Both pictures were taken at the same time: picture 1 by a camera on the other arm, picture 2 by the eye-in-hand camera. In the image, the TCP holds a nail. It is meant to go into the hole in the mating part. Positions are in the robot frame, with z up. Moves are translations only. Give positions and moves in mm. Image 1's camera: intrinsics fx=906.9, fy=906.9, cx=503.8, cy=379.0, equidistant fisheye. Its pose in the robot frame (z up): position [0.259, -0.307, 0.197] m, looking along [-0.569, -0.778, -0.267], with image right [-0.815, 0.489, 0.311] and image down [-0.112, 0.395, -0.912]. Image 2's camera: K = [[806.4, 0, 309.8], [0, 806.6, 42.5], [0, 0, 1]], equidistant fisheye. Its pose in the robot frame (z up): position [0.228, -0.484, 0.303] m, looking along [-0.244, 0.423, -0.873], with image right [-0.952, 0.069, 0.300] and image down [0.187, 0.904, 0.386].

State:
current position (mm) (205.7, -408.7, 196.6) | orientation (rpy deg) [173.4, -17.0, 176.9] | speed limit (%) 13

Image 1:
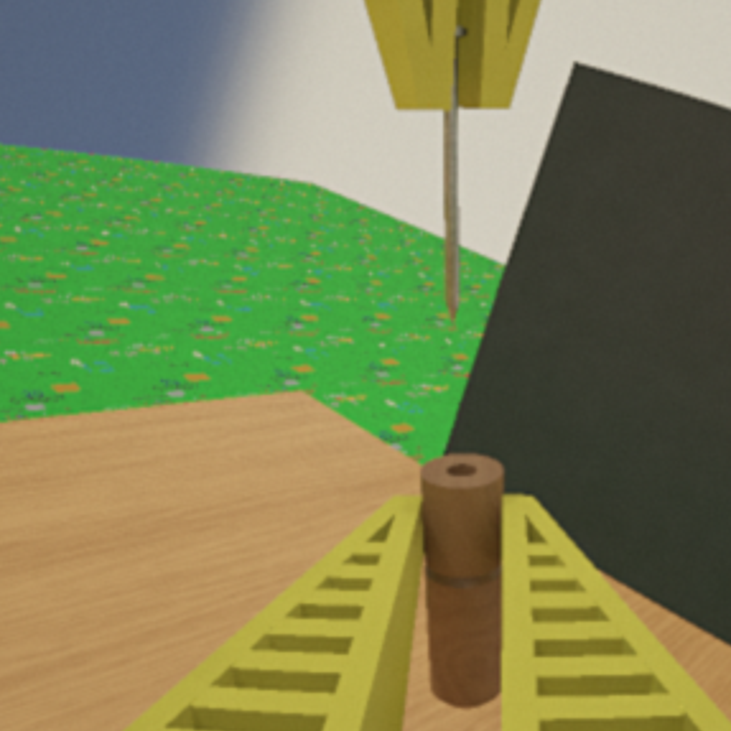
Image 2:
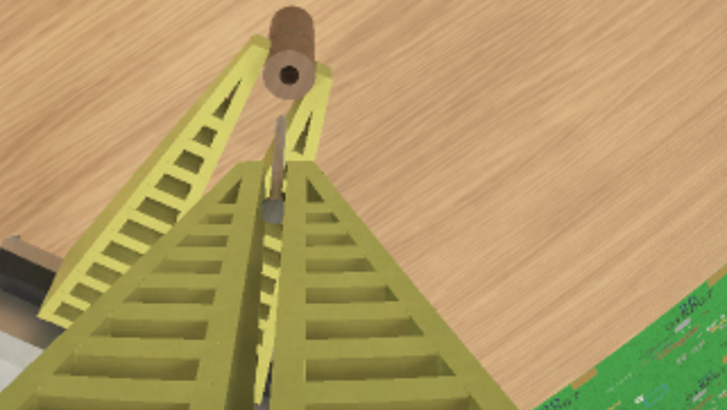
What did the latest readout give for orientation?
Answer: [173.4, -17.0, 176.9]
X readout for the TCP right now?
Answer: 205.7
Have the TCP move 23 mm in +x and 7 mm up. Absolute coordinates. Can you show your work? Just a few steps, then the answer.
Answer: Now at (205.7, -408.7, 196.6)
Move by (23.0, 0.0, 7.0)
x: 205.7 + 23.0 = 228.7
y: -408.7 + 0.0 = -408.7
z: 196.6 + 7.0 = 203.6
Answer: (228.7, -408.7, 203.6)
